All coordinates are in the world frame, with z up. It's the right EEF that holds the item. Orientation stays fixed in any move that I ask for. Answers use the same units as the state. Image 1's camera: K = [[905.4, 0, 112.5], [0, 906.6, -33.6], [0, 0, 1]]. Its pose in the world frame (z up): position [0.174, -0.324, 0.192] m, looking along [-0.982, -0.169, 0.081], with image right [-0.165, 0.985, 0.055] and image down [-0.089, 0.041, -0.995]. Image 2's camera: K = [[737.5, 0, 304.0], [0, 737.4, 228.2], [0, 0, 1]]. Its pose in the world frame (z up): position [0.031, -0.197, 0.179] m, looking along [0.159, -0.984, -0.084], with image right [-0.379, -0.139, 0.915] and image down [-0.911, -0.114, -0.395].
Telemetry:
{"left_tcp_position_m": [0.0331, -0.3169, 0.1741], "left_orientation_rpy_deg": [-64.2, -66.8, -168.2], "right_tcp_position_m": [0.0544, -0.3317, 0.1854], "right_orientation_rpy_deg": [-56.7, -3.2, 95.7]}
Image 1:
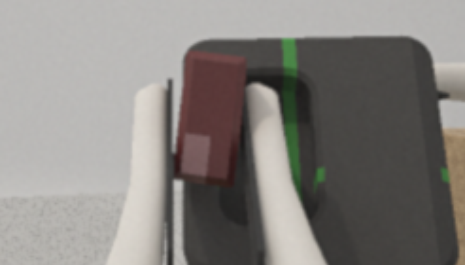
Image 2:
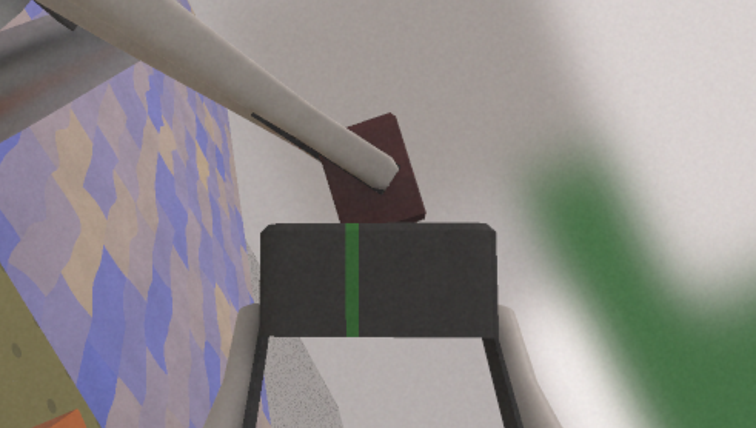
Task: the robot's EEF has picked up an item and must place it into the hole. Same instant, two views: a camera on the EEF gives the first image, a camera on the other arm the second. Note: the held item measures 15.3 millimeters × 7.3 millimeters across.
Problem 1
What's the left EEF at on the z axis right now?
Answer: 0.1741 m

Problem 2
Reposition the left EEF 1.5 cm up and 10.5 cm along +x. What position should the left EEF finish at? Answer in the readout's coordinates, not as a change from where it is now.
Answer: [0.1381, -0.3169, 0.1891]
